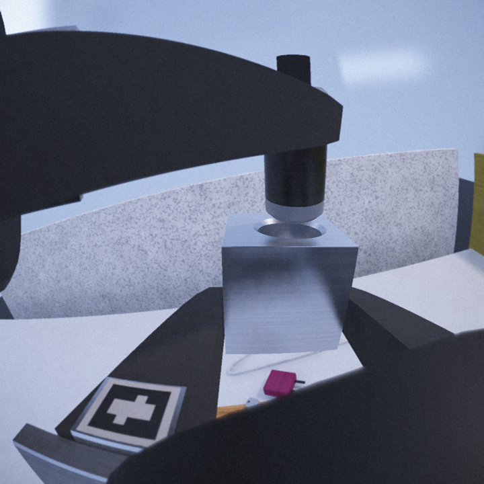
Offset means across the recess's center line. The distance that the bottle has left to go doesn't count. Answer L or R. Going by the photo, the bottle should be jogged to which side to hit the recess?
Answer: L

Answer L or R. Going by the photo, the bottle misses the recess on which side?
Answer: R

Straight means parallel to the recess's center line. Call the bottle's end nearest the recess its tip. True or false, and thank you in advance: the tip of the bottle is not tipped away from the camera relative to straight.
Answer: False

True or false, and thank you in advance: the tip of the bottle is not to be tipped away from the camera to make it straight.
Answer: True
